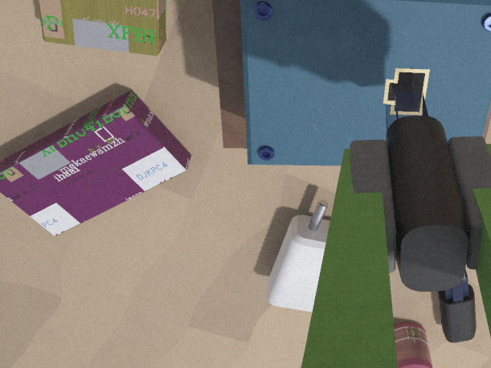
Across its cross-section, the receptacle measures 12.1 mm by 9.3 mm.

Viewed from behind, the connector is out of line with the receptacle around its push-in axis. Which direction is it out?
Counterclockwise
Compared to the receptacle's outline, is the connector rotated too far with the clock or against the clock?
against
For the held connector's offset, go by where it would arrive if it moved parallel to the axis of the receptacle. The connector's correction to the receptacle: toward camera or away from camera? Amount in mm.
Away from camera, 4.0 mm.
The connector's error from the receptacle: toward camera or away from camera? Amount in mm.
Toward camera, 4.0 mm.
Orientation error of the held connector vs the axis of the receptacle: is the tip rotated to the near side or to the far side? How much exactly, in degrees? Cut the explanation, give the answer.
Far side, 1.0 deg
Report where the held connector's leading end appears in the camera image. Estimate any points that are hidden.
[408, 113]
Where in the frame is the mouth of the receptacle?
[409, 92]
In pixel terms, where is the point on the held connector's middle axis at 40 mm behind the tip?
[428, 228]
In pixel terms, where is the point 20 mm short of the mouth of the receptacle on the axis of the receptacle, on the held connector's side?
[421, 133]
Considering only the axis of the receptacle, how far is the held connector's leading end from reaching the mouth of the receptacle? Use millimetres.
15.9 mm
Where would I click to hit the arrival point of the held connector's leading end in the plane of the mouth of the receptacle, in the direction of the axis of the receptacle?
[399, 81]
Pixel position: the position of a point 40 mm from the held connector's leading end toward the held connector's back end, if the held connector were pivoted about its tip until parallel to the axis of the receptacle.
[439, 228]
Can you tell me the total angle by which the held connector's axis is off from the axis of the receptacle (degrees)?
3.0 deg
